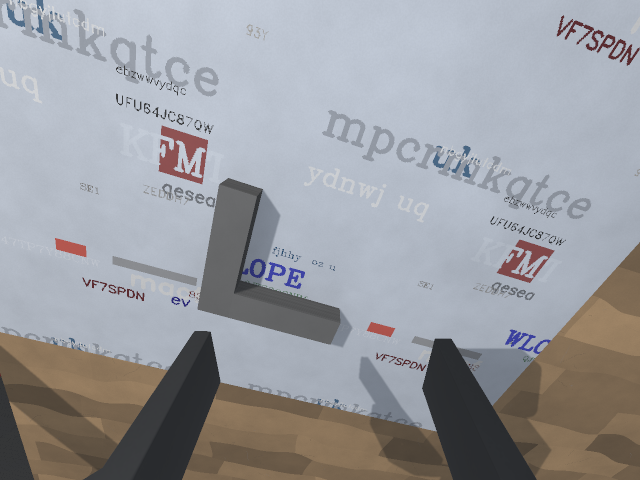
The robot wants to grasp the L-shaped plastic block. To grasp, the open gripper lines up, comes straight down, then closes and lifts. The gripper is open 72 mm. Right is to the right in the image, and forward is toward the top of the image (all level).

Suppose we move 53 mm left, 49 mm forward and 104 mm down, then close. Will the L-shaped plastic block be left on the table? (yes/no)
yes

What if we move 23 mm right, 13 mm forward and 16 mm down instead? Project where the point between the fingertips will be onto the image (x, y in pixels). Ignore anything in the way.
[385, 301]

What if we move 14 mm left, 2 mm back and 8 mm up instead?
[277, 386]

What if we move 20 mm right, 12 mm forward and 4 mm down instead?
[382, 327]

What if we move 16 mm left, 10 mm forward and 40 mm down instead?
[288, 273]

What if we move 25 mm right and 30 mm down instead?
[380, 306]

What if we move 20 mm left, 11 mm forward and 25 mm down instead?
[273, 290]

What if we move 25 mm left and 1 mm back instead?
[247, 361]

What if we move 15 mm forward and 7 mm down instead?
[321, 312]
